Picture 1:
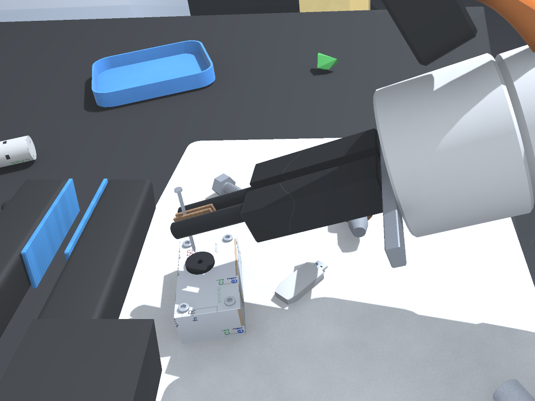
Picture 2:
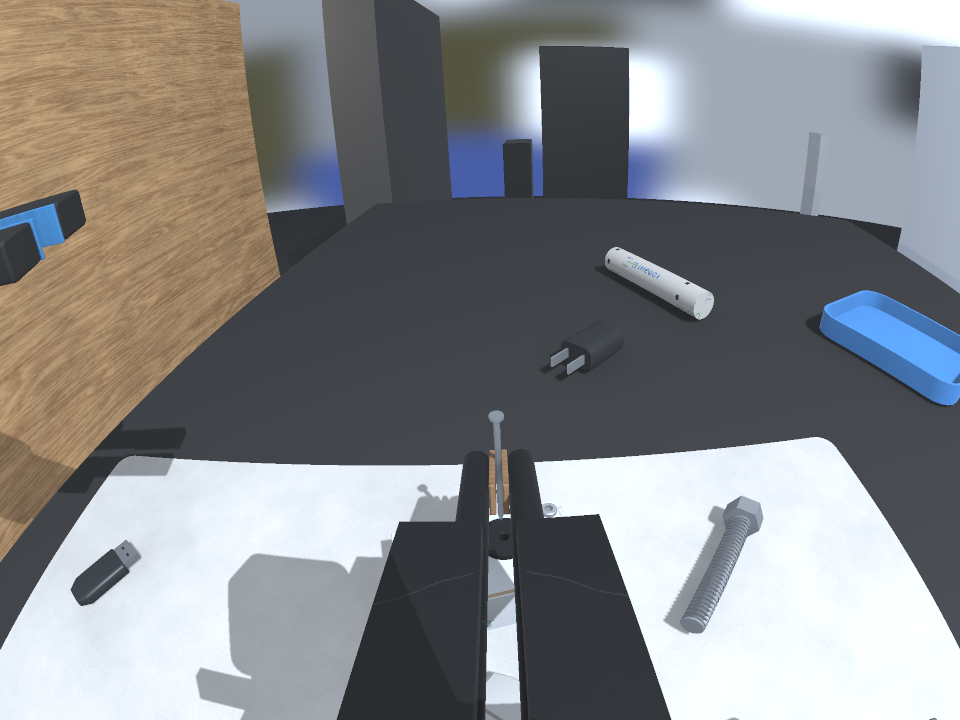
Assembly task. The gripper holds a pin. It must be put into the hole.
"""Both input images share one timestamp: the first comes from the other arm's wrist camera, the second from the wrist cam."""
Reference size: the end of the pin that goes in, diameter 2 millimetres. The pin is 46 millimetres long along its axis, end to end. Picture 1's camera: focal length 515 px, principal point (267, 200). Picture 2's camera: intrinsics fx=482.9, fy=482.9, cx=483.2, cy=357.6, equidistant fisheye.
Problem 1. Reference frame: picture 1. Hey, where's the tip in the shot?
(194, 252)
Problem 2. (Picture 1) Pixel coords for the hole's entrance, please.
(199, 261)
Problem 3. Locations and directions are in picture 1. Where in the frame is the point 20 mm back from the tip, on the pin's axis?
(188, 226)
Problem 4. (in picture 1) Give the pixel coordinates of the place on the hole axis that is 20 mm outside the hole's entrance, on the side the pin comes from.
(193, 236)
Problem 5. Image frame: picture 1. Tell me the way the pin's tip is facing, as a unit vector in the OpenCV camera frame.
[0.11, 0.80, 0.59]
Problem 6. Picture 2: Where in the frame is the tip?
(501, 520)
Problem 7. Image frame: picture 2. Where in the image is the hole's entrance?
(504, 536)
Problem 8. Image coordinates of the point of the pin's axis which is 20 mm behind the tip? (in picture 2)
(499, 480)
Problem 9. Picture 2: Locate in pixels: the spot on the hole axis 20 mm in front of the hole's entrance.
(502, 499)
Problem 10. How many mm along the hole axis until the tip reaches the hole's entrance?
8.2 mm
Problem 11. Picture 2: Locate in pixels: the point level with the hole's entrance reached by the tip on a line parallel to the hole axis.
(501, 534)
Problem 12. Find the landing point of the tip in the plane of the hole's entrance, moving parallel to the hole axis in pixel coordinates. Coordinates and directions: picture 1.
(197, 262)
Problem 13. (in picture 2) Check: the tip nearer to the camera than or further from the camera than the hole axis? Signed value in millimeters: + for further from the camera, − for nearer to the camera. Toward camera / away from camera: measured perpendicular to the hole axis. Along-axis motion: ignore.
1.0
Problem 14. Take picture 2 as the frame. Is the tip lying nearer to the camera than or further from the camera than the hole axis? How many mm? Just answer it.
Further, 1.0 mm
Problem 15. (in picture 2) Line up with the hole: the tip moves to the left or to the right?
Right
